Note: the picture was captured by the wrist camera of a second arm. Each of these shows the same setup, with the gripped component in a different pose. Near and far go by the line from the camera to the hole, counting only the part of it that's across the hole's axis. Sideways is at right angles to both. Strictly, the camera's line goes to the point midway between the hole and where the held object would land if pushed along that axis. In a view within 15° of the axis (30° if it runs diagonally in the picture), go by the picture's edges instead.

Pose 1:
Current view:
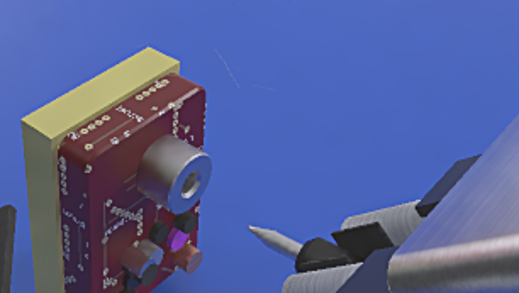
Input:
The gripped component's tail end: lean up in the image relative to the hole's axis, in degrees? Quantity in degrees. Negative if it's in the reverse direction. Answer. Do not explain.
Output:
4.2
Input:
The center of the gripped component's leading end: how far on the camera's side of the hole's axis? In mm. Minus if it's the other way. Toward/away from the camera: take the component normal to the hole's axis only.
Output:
-6.8
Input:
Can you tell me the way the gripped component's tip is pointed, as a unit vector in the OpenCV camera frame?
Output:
[-0.77, -0.32, 0.55]

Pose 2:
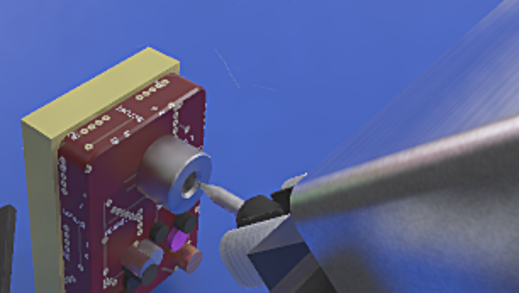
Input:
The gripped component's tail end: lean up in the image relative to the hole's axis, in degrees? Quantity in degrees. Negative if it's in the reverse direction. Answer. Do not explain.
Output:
0.0
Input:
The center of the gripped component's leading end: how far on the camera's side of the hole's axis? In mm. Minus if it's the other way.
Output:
-1.0
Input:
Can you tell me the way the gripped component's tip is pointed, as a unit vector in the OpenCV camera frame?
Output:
[-0.70, -0.36, 0.62]

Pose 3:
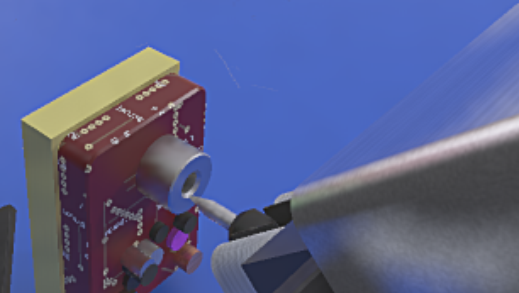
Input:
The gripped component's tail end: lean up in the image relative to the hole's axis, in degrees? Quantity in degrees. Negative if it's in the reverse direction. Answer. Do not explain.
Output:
0.0
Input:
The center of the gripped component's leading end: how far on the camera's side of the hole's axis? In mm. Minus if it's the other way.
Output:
2.2
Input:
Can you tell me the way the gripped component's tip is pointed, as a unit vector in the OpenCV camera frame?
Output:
[-0.70, -0.36, 0.62]

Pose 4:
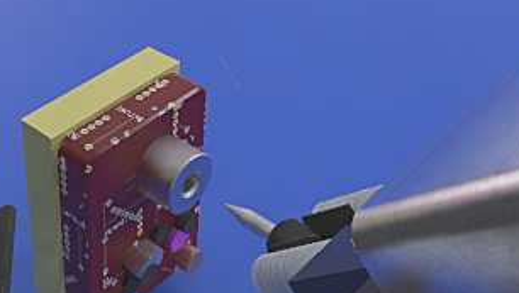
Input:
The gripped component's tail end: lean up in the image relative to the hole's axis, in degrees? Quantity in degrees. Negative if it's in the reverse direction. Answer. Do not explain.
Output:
0.0
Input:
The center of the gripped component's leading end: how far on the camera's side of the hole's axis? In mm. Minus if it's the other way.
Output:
0.0
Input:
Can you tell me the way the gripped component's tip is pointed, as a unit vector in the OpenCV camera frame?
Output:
[-0.70, -0.36, 0.62]

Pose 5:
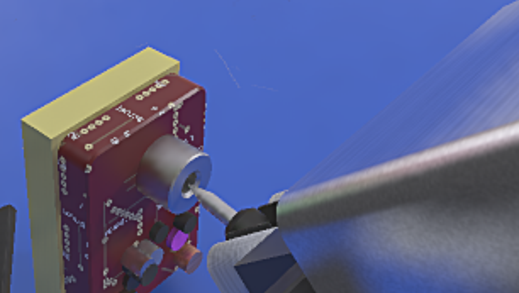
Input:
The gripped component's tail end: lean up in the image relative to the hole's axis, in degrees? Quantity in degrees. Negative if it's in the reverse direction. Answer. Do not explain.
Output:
-7.0
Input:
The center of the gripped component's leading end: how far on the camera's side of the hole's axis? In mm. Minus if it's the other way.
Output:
1.4
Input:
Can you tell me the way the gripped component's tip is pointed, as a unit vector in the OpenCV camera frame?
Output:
[-0.69, -0.51, 0.51]

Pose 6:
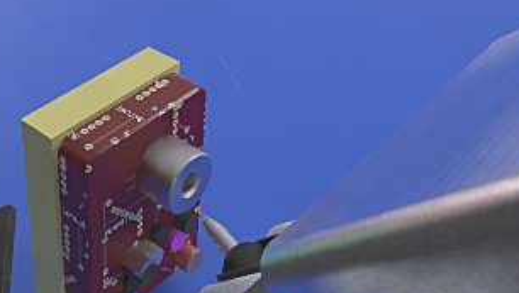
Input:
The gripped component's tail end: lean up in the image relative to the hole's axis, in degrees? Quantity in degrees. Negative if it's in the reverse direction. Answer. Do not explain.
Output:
-14.2
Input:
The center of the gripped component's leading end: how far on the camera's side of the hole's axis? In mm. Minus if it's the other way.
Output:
-3.6
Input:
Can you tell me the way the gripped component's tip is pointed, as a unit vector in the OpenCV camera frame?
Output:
[-0.50, -0.51, 0.70]

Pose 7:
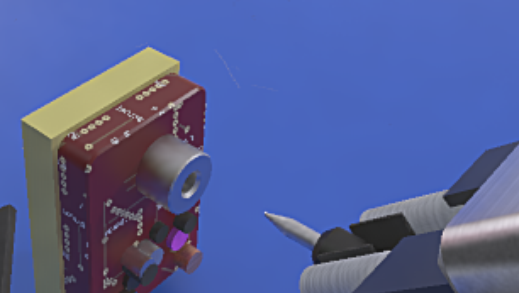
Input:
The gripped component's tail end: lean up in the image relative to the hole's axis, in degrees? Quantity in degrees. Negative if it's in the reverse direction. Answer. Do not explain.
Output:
1.0
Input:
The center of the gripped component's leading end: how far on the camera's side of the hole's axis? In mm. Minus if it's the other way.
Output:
2.7
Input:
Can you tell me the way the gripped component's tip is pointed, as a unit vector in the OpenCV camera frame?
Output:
[-0.71, -0.35, 0.61]

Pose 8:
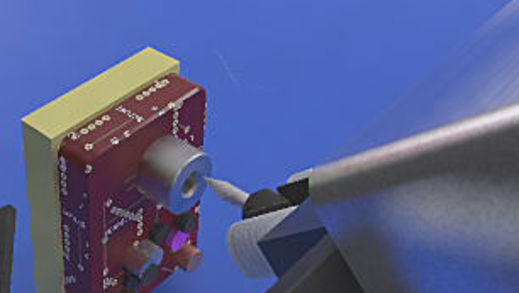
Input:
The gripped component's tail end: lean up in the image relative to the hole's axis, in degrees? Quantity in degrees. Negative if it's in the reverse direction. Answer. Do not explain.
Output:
0.7
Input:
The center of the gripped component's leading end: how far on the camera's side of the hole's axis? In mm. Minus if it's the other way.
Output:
-2.5
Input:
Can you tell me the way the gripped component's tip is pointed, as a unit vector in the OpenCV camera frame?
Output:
[-0.70, -0.35, 0.62]
